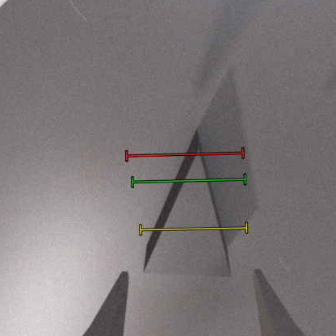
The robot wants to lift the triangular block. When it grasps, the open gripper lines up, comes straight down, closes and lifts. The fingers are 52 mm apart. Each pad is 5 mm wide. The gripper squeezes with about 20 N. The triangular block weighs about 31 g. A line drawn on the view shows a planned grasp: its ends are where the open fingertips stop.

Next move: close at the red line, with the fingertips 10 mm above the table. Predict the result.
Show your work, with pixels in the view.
Open fingertips: (126, 155) and (243, 152)
Way in: clear.
The fingers overlap it by 10 mm from their tips.
Width at the pads: 8 mm
Once gripped, the pads press on it about 20° from head-on.
Weight: about 31 g
Center of mass: (190, 225), 41 mm horizontally from the middle of where it's gripped
The pads can hold that.
Answer: It's held firmly, and lifts cleanly.
